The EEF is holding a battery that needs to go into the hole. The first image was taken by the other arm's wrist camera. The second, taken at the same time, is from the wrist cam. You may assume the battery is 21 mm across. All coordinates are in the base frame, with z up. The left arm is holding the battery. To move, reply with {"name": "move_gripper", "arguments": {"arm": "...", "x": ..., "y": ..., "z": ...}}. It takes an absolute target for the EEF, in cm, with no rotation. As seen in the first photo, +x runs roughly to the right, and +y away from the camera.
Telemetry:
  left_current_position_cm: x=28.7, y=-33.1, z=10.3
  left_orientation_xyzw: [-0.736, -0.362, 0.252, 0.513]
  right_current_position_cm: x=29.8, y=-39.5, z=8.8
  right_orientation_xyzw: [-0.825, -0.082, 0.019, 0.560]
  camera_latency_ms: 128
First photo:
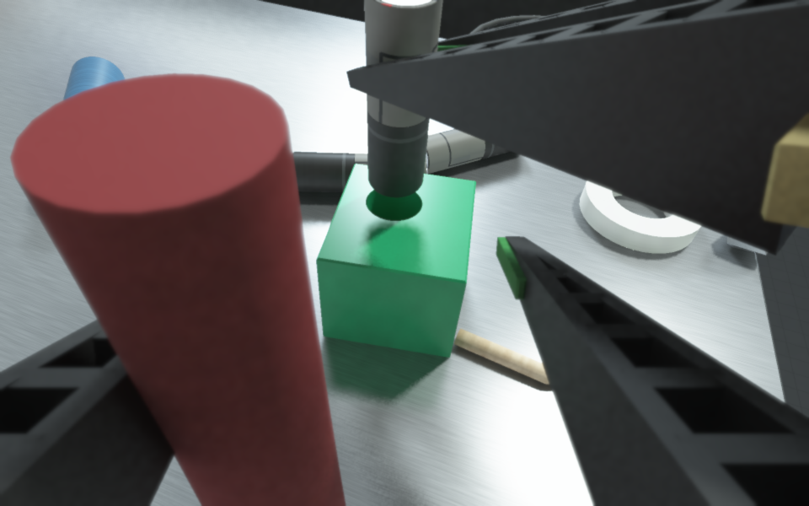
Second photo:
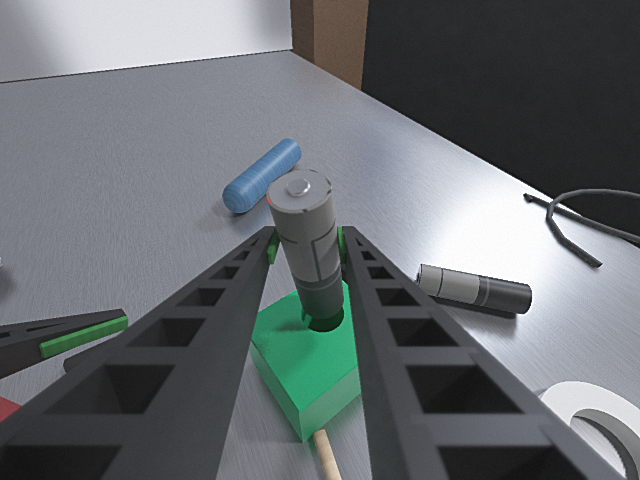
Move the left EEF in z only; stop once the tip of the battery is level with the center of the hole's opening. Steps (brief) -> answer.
Now at x=28.7, y=-33.1, z=10.3
Move by x=0.0, y=0.0, z=-1.2
x: 28.7 + 0.0 = 28.7
y: -33.1 + 0.0 = -33.1
z: 10.3 - 1.2 = 9.1
Answer: {"name": "move_gripper", "arguments": {"arm": "left", "x": 28.7, "y": -33.1, "z": 9.1}}
